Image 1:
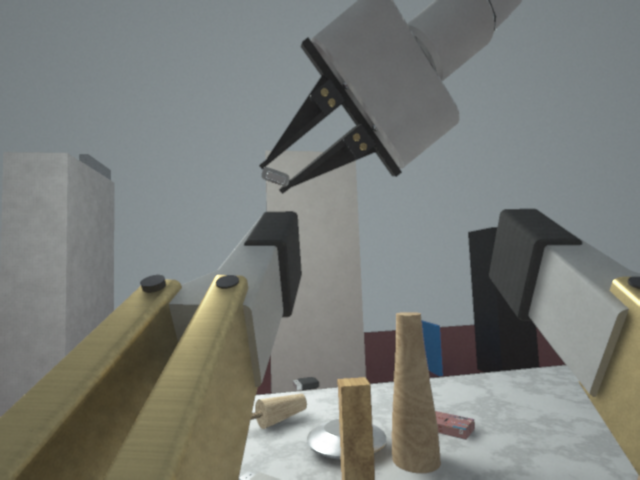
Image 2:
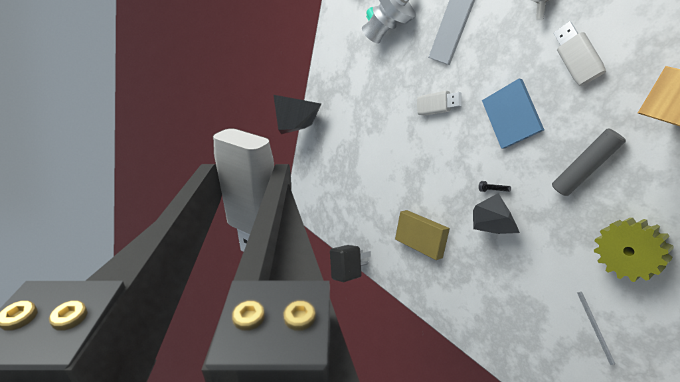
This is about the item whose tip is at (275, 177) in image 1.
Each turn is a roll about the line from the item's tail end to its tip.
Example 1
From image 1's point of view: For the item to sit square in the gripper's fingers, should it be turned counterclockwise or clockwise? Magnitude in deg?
Clockwise, 31.9 degrees
